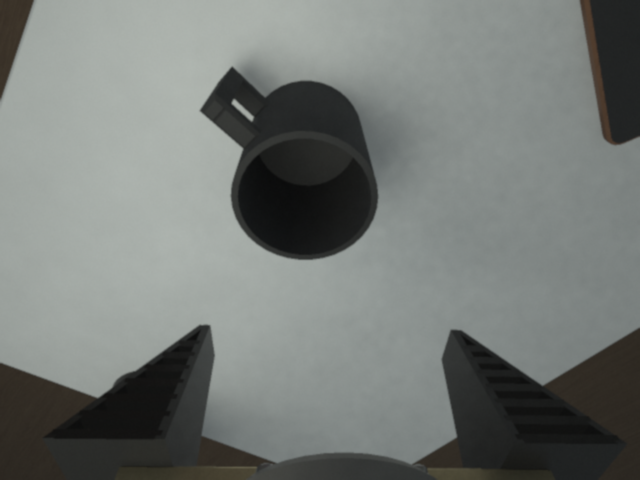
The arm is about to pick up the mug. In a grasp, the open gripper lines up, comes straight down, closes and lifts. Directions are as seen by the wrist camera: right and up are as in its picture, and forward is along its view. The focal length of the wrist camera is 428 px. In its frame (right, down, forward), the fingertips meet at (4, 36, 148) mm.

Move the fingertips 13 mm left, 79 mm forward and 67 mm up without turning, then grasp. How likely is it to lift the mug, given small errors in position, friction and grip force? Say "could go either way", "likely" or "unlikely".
could go either way

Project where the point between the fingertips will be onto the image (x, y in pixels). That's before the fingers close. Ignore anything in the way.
(302, 180)

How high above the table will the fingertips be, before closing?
71 mm

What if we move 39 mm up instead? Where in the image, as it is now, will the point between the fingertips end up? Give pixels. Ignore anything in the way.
(330, 229)

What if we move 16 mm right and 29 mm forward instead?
(366, 326)

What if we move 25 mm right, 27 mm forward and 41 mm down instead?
(389, 427)

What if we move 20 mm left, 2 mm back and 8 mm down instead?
(271, 367)

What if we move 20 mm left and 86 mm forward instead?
(290, 305)

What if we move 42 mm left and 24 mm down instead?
(208, 412)

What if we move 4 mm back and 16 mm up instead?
(330, 297)
